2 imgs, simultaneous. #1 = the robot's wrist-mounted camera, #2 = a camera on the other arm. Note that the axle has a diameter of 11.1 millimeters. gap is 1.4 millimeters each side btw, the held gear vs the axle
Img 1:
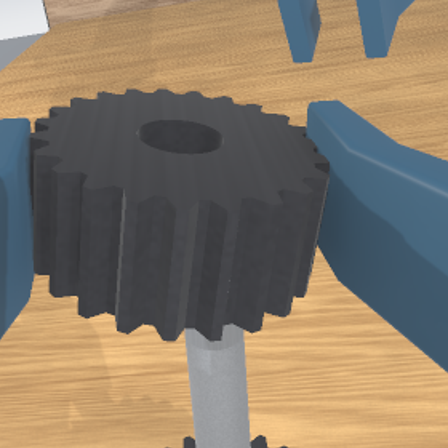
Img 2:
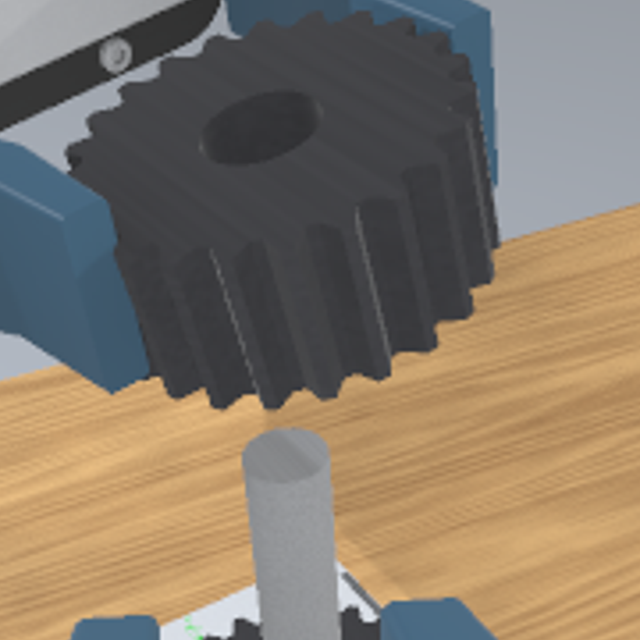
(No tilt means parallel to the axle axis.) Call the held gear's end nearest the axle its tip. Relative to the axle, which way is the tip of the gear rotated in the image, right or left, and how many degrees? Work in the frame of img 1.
Left, 10.1 degrees
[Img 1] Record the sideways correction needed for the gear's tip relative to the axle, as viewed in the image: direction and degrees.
Right, 10.1°
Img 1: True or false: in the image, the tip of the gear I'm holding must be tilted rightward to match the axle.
True
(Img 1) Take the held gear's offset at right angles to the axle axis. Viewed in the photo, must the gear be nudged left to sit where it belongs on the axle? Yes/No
No
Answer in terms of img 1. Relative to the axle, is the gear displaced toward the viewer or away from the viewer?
Toward the viewer
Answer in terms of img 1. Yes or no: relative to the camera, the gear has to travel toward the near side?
No
